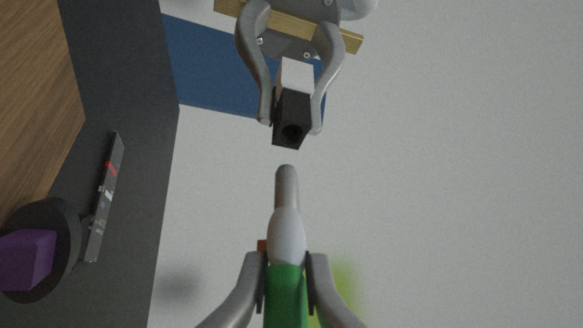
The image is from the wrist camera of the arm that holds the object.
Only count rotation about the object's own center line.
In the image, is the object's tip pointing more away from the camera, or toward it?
Away
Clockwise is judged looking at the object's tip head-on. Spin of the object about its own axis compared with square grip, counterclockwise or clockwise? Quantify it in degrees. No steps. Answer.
Clockwise, 10 deg
